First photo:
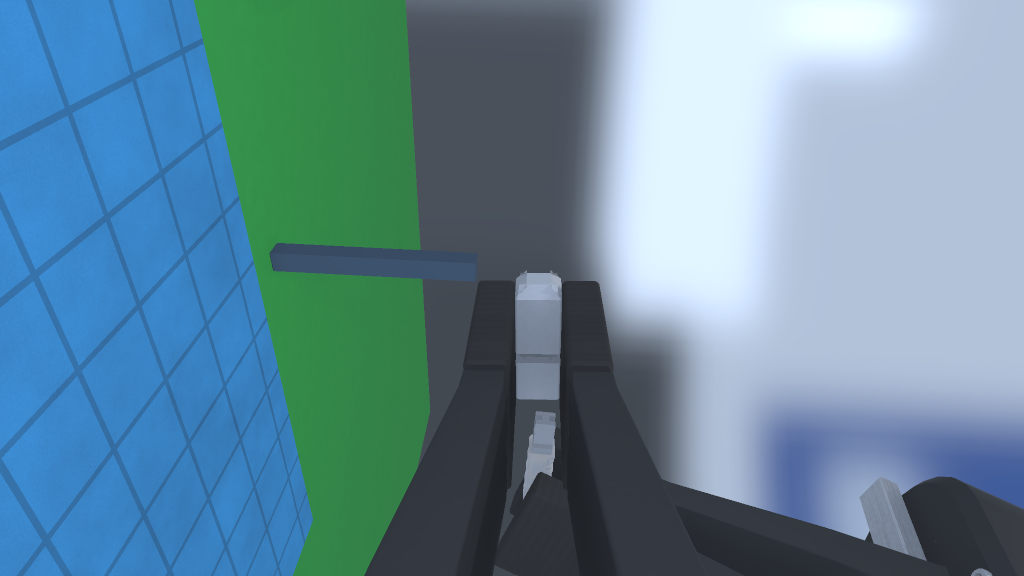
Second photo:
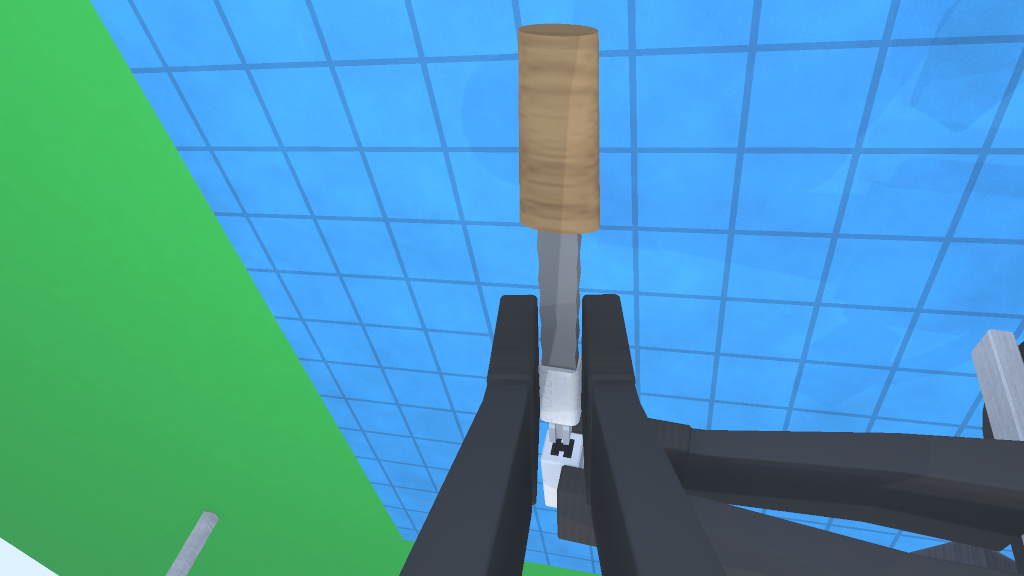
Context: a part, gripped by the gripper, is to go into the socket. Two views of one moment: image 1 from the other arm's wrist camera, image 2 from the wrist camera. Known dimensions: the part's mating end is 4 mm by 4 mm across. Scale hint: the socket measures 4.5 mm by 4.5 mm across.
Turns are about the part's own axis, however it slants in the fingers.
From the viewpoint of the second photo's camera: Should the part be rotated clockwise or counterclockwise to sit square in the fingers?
counterclockwise
